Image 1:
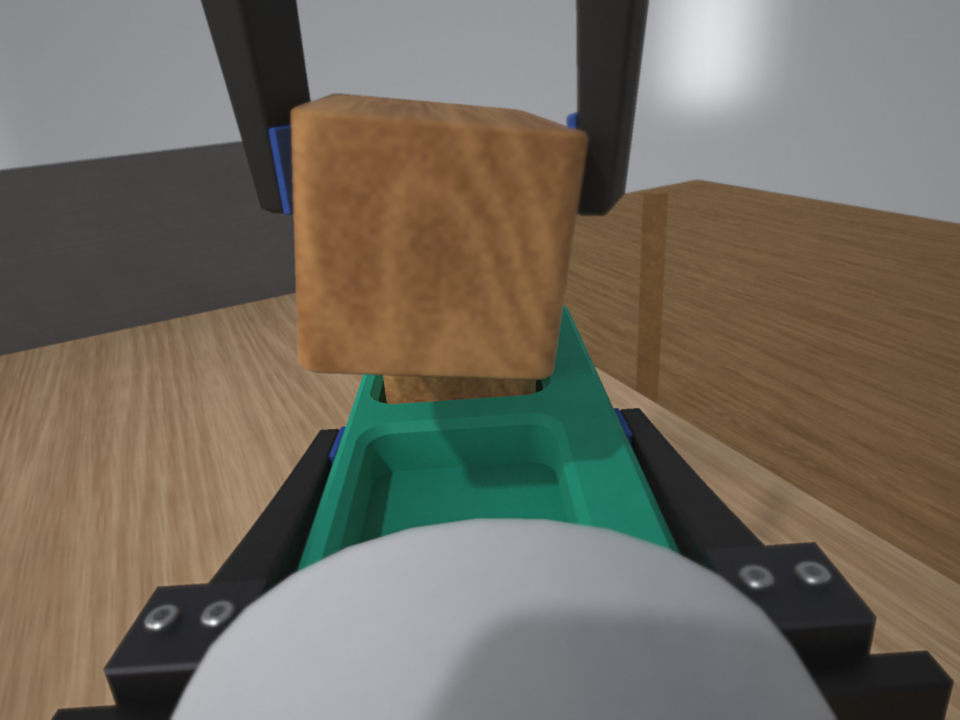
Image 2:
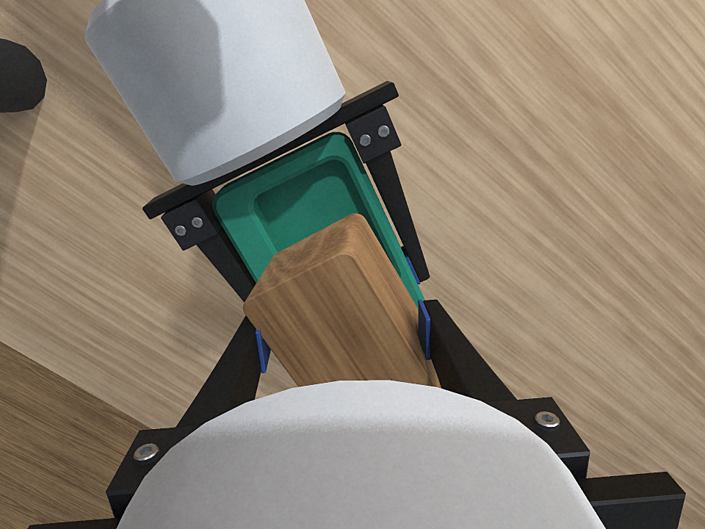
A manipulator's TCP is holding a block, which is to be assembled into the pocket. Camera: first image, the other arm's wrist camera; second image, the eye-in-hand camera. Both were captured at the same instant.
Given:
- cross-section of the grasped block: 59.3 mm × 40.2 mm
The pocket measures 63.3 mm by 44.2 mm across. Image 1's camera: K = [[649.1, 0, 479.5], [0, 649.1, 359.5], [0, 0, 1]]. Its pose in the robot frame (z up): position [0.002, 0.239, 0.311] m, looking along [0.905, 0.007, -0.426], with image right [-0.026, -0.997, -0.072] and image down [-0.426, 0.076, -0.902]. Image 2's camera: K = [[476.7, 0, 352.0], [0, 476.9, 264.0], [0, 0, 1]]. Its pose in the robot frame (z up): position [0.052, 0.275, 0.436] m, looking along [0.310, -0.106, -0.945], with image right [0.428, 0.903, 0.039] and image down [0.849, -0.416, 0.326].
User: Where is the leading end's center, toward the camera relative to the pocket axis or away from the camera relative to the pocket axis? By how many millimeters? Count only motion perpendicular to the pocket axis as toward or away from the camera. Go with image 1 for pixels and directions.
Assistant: Away, 14.7 mm
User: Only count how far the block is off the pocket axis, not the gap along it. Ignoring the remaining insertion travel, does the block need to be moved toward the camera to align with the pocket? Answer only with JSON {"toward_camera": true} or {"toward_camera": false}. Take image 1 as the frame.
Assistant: {"toward_camera": true}
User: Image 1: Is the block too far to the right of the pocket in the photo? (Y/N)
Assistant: N
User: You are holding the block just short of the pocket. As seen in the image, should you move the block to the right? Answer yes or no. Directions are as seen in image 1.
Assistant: Yes
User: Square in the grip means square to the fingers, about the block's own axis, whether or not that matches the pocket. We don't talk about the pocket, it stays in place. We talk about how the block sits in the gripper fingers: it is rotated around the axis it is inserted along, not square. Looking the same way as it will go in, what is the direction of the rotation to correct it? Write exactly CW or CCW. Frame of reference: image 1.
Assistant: CW
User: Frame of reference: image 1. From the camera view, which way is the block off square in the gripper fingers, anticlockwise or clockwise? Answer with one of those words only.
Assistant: anticlockwise
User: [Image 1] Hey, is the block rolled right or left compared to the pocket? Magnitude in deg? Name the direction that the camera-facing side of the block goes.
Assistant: Right, 5 degrees
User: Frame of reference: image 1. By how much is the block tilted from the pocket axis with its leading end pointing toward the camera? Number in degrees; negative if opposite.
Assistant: -1
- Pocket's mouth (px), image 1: [459, 501]
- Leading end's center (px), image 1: [423, 311]
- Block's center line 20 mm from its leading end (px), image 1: [429, 207]
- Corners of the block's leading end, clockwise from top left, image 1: [335, 264], [502, 273], [554, 380], [297, 372]
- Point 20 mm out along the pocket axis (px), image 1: [450, 410]
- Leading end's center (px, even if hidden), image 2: [353, 298]
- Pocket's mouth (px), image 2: [326, 242]
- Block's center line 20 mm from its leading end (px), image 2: [347, 325]
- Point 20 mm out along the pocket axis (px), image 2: [326, 258]
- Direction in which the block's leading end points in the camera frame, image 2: [0.10, -0.41, 0.91]
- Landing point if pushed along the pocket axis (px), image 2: [349, 266]
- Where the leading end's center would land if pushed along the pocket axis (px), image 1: [439, 462]
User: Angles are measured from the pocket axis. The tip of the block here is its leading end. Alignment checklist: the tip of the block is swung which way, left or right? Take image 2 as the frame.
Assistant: right
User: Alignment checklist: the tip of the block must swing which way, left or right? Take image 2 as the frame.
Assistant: left
